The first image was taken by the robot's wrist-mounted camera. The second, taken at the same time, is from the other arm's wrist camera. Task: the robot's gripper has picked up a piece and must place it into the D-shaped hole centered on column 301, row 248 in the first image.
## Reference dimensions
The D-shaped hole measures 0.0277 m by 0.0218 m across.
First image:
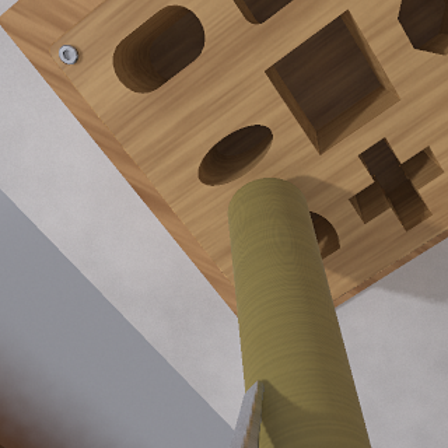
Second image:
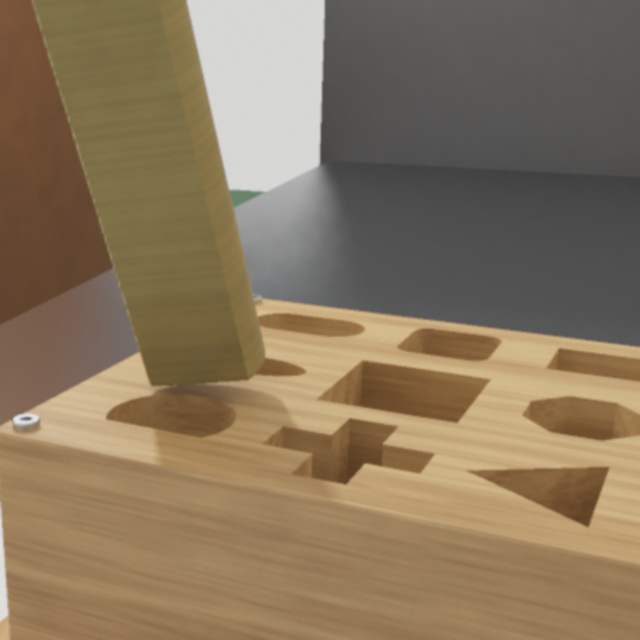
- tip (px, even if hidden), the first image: [268, 212]
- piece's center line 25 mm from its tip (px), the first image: [276, 257]
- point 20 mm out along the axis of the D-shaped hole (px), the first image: [301, 267]
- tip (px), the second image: [206, 364]
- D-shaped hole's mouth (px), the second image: [171, 416]
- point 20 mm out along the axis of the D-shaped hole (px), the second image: [170, 325]
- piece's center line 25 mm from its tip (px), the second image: [181, 269]
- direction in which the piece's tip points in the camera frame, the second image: [0.19, 0.80, 0.57]
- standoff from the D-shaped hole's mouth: 6 mm
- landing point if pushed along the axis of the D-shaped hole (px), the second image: [206, 389]
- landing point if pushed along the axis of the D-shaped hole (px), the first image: [268, 207]
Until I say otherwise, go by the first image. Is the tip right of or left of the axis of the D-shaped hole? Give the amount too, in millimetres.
12 mm left
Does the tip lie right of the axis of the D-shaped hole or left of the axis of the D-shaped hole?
left
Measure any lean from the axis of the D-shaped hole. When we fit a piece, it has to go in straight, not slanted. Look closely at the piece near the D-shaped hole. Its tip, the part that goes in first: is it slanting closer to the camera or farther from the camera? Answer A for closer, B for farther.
A
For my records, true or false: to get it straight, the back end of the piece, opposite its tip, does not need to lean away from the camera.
True
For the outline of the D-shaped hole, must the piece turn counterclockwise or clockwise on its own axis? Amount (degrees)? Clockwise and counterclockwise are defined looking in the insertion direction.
14 degrees clockwise
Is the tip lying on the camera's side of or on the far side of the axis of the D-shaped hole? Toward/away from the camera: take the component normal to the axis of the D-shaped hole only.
camera's side
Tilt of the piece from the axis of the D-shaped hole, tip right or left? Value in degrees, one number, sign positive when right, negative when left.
-9
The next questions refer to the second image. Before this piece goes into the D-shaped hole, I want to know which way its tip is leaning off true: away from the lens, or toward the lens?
Away from the lens
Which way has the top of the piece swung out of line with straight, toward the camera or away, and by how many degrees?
Toward the camera, 16°
